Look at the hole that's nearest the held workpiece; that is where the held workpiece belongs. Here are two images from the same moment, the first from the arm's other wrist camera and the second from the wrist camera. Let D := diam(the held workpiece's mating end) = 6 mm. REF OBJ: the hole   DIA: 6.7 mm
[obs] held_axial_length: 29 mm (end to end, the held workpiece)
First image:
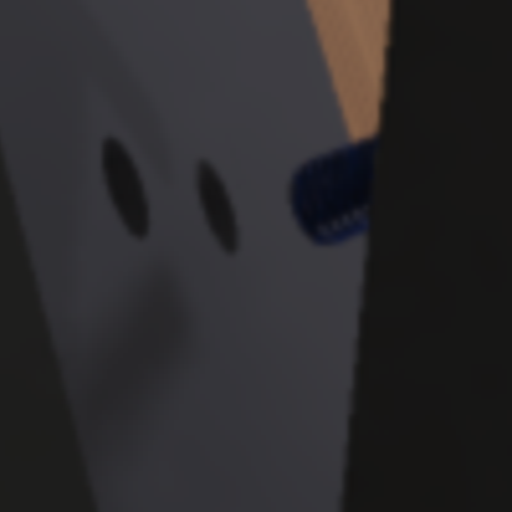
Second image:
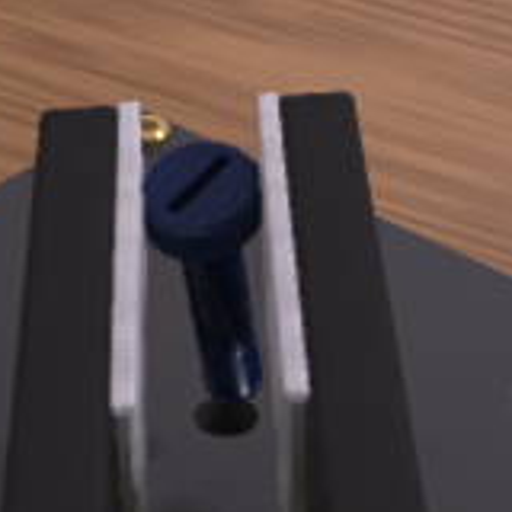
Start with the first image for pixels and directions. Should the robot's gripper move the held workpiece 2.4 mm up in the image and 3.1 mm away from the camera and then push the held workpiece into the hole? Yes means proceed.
No. Tilt the held workpiece's back end 20° away from the camera, pivoting on its tip. Then make that move, and slide it straight in.
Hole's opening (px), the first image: [217, 206]
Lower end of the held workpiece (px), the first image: [315, 204]
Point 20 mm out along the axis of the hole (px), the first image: [491, 91]
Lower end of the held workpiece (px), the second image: [233, 381]
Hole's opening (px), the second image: [226, 416]
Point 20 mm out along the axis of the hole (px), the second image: [235, 244]
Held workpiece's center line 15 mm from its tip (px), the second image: [216, 282]
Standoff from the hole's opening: 7.0 mm
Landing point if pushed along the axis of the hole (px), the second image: [230, 441]
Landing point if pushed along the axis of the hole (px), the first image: [216, 246]
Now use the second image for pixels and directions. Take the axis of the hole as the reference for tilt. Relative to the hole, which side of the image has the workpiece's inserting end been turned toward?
Right
